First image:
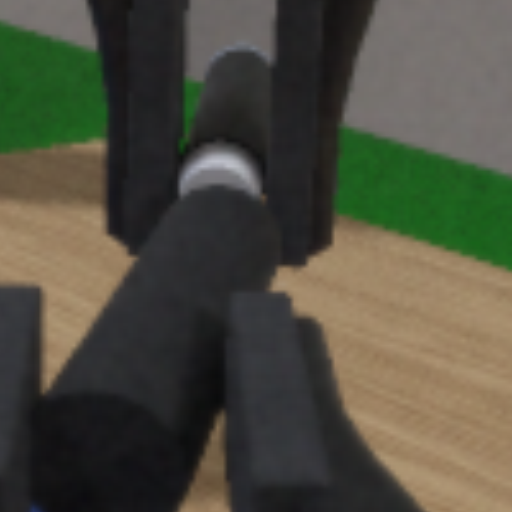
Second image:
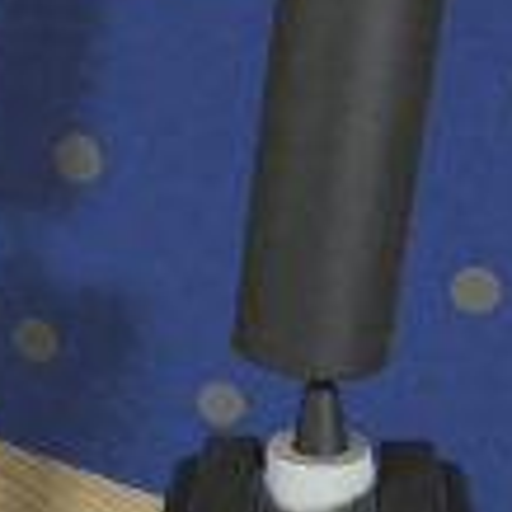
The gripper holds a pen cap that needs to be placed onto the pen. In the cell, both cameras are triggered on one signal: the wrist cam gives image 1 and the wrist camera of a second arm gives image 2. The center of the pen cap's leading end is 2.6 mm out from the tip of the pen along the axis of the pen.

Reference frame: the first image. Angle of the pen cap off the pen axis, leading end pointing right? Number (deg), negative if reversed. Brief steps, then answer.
Leading end at (221, 243)
50 mm back along its center line: (115, 442)
If it were straight, that would be at (182, 451)
The difference has a component of 67.4 px left
At about 12.01 px/mm, that's 67.4 / 12.01 = 5.6 mm
Its tail end leans asin(5.6 / 50) = 6° that way, so its leading end points right
=> 6
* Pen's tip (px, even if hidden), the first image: (213, 220)
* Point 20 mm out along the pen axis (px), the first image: (200, 284)
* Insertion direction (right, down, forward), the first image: [0.07, -0.22, 0.97]
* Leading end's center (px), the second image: (309, 352)
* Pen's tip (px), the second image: (321, 386)
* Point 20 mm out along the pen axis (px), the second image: (326, 167)
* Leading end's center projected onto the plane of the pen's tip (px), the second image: (308, 379)
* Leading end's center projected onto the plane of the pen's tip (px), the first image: (222, 235)

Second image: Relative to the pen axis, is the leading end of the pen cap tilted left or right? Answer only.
Left

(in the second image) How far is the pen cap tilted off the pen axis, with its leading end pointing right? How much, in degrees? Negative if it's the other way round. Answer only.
-6
